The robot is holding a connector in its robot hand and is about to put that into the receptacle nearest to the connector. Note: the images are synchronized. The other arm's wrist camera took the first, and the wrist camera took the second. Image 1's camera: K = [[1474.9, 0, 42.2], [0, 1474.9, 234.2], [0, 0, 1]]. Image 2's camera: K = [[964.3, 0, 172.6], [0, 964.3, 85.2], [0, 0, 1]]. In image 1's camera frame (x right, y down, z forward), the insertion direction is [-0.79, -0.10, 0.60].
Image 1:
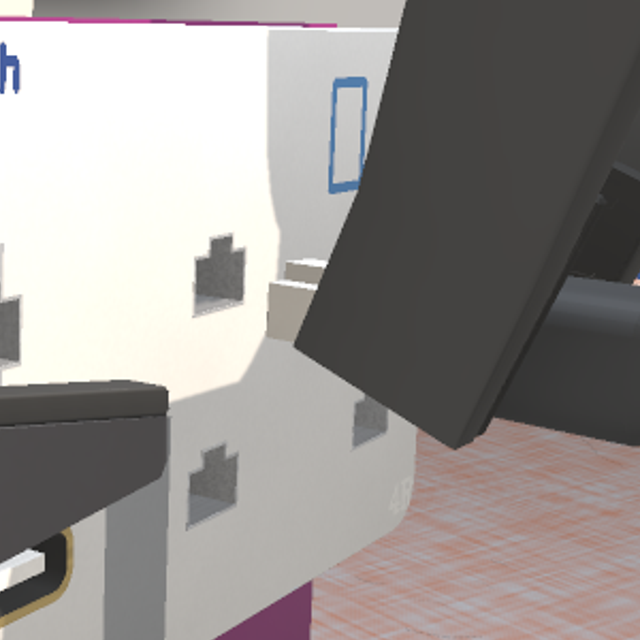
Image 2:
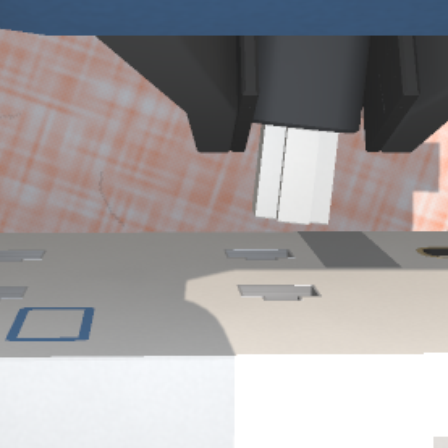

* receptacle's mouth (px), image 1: (219, 281)
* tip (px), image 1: (293, 304)
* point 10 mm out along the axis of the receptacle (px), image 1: (290, 290)
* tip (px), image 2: (289, 217)
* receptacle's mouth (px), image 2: (278, 290)
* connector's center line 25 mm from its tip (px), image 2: (306, 63)
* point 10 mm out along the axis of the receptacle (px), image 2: (278, 228)
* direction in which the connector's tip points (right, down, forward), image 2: [-0.11, 0.99, 0.04]
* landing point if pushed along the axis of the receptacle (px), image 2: (288, 288)
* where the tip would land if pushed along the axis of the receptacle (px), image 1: (212, 293)
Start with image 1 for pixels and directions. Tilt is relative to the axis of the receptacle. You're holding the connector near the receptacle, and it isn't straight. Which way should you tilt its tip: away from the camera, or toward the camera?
toward
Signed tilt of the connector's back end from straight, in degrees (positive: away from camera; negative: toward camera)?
-6°
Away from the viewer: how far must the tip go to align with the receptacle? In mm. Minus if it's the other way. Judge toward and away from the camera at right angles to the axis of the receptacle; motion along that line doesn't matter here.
1.5
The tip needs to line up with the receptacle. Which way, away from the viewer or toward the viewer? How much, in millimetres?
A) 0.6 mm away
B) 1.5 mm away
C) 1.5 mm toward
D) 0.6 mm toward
B
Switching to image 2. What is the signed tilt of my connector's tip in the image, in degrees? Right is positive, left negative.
-6°
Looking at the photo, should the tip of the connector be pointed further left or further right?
It should be pointed further right.
